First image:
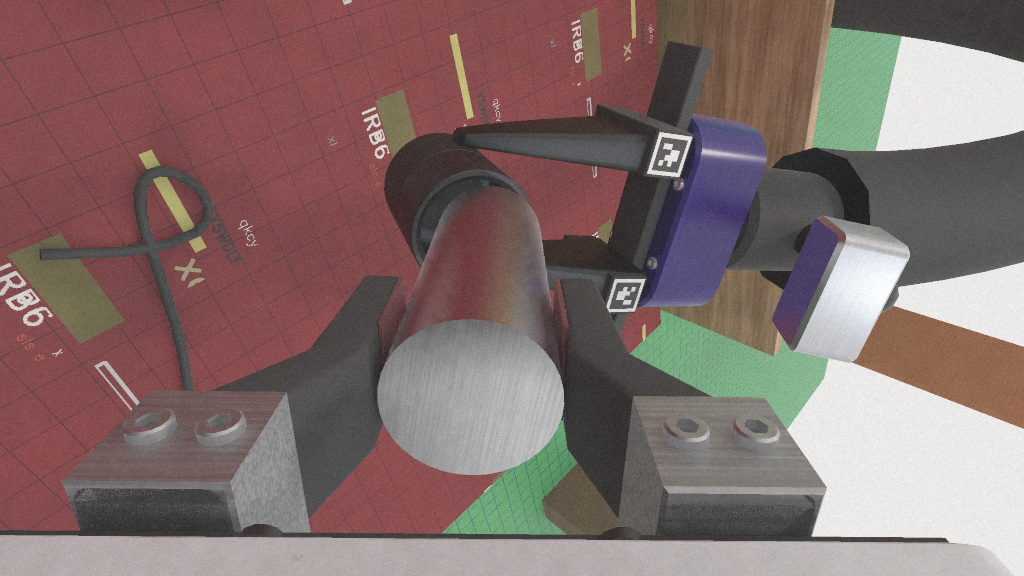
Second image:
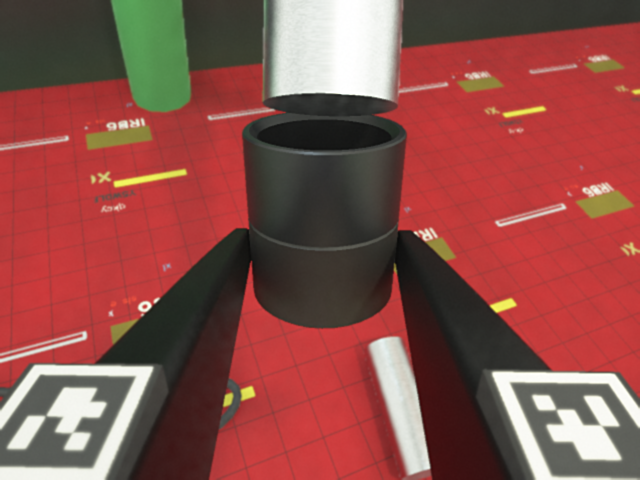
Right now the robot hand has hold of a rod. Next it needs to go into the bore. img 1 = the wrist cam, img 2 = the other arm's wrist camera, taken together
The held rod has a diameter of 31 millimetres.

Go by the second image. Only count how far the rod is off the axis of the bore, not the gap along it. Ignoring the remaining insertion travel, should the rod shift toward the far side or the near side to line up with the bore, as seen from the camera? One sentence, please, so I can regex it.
It should shift toward the far side.
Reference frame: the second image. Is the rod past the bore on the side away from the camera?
No
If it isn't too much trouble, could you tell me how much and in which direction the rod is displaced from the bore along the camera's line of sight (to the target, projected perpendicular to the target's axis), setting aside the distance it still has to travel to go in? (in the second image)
3 mm toward the camera
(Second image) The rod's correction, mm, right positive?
-1 mm
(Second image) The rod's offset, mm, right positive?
1 mm
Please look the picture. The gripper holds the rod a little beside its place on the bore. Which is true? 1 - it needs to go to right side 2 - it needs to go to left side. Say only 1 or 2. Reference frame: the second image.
2
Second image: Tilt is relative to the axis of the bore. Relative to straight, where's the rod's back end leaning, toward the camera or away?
It's leaning away from the camera.
